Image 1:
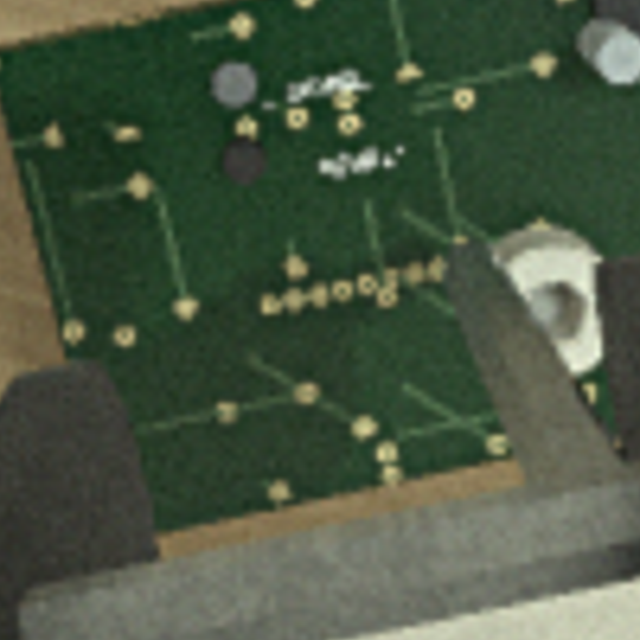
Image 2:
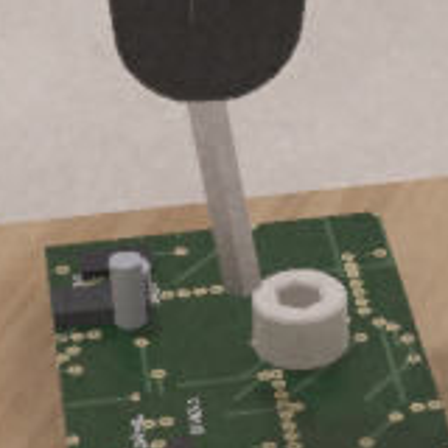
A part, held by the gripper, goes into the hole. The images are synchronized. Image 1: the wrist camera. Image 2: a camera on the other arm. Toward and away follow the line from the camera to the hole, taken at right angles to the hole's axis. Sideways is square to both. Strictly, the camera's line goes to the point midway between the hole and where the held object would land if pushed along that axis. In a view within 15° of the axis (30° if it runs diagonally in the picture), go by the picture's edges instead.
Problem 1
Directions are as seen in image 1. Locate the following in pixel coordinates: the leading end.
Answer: (470, 268)

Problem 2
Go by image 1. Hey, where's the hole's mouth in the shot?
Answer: (553, 315)

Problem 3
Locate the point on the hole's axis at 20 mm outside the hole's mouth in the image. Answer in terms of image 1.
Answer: (605, 405)

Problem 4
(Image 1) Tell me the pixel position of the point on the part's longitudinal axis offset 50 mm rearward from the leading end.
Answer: (563, 443)

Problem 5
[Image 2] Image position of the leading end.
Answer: (243, 286)

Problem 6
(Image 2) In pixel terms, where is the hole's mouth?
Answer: (299, 293)

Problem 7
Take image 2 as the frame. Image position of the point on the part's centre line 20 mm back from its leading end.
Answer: (210, 122)

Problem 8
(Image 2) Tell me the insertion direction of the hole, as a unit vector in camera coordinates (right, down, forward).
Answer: [0.03, 0.81, 0.59]

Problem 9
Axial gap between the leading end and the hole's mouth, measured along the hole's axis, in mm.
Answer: 5.6 mm

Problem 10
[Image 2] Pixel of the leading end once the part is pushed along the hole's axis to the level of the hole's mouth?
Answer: (245, 330)

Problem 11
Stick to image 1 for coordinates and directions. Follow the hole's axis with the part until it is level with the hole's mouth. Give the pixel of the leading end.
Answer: (461, 247)

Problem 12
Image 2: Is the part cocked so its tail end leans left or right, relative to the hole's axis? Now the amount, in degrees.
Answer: Left, 7°

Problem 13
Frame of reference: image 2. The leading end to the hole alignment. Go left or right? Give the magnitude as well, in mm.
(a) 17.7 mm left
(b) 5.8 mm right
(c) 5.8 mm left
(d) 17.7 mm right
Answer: b

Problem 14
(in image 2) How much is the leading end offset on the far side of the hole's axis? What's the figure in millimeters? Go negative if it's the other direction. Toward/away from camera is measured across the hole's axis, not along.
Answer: -6.3

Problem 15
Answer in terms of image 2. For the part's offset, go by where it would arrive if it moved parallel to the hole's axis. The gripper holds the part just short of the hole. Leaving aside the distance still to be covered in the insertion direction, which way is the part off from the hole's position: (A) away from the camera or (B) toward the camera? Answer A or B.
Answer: B
